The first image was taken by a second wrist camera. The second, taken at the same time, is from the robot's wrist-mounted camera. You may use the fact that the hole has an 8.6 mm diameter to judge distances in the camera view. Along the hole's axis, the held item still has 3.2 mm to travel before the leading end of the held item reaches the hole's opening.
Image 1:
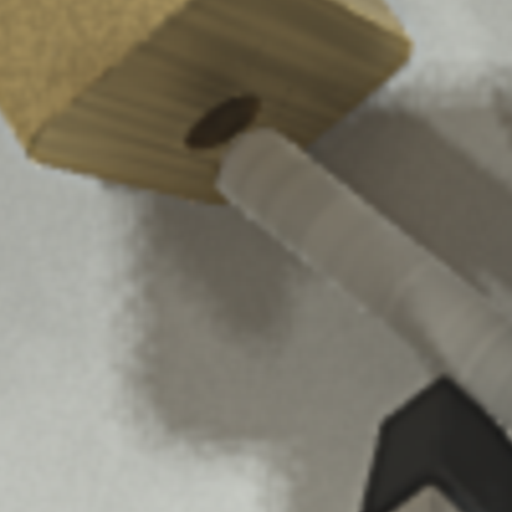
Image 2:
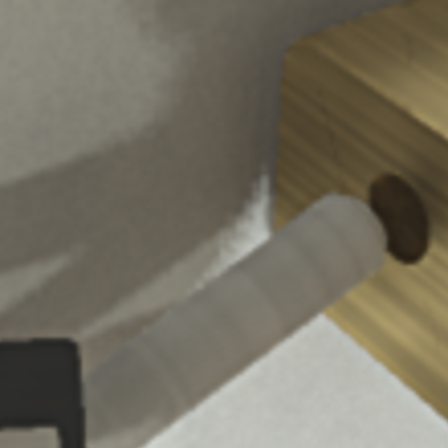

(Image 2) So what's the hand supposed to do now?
Tilt the held item's tail end 12.9° up in the image and 11.5° toward the camera, pivoting on its tip. Shift the held item 0.8 mm down in the image. Then push it straight in.
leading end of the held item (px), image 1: (238, 154)
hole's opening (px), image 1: (223, 123)
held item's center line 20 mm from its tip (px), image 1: (387, 274)
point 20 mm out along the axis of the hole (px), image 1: (332, 287)
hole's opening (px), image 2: (398, 219)
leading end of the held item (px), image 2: (366, 222)
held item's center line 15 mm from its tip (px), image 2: (233, 321)
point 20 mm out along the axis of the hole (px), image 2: (211, 299)
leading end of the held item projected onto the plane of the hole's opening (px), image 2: (395, 210)
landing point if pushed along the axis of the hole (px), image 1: (221, 128)
